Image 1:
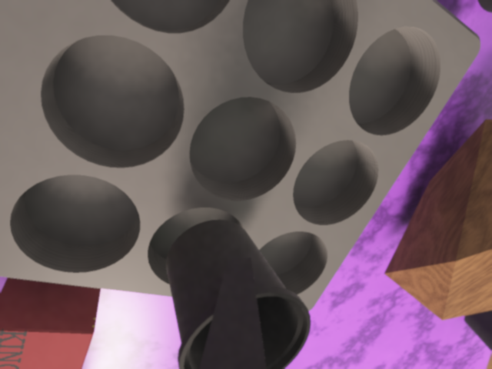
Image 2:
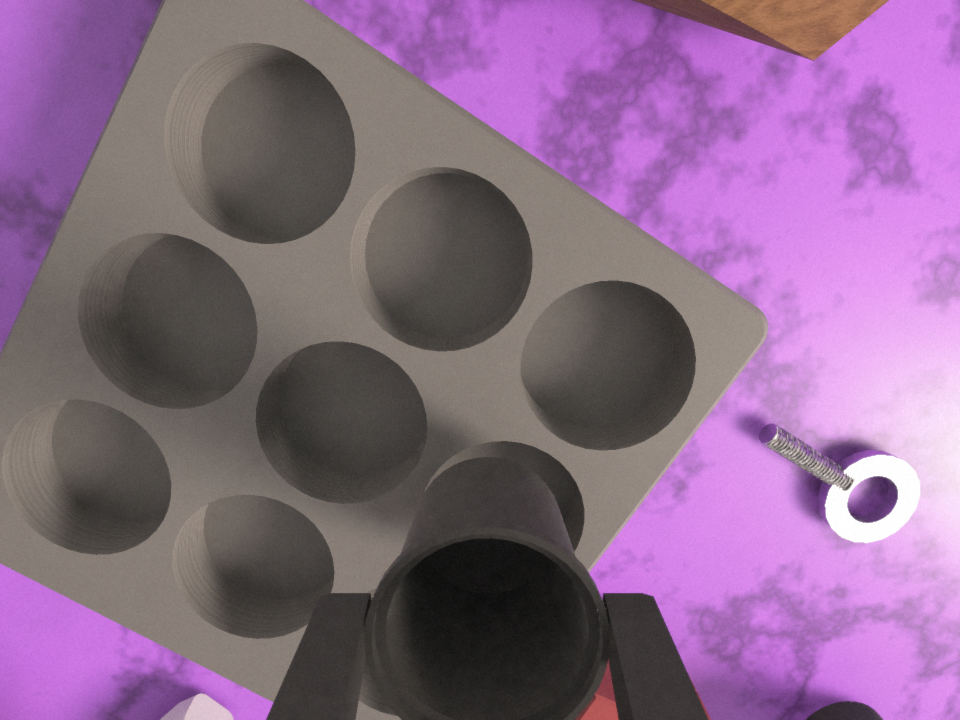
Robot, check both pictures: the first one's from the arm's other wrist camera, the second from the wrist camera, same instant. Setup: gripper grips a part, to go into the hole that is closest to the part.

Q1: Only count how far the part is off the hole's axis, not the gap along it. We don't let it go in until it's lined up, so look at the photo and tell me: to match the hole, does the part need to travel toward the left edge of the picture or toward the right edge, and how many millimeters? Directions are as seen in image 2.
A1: Toward the right edge, 2.8 mm

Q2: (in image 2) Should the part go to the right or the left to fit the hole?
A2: It should go to the right.

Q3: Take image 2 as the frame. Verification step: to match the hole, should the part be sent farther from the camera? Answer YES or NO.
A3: YES

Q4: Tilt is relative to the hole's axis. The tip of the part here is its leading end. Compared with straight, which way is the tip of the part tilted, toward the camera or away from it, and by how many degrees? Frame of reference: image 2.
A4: Away from the camera, 4°

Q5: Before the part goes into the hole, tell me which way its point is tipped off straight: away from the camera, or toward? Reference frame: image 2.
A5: Away
